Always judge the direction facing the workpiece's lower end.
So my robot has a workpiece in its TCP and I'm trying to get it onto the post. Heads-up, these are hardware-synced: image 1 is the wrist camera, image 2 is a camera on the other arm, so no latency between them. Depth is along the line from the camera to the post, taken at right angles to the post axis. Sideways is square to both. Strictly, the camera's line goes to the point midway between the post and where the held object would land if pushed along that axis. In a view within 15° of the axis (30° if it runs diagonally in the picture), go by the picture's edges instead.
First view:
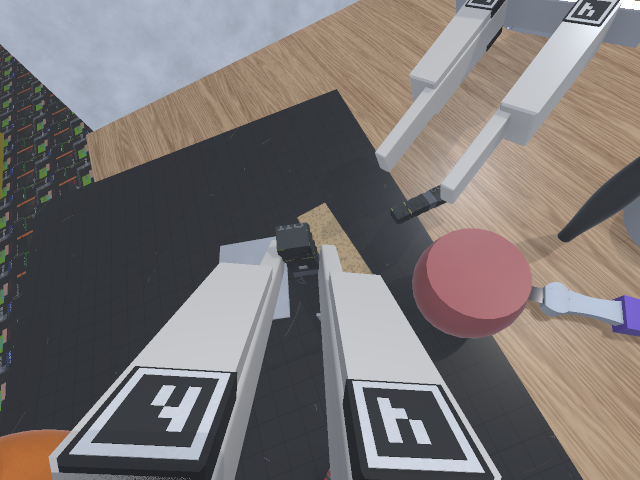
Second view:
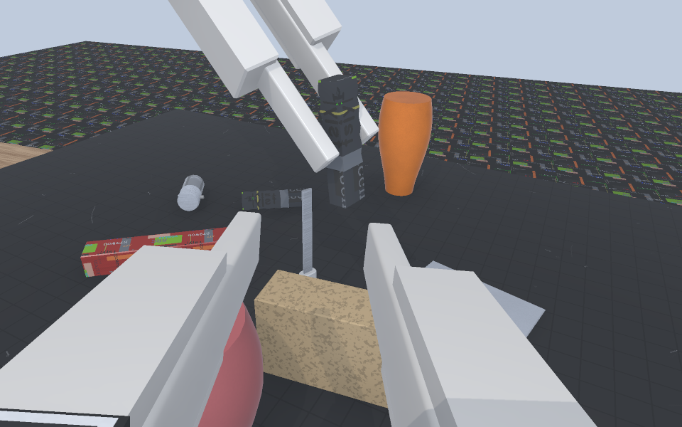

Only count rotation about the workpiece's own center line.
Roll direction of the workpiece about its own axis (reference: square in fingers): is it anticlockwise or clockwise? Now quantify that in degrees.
10 deg clockwise
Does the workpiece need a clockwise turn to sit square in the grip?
no
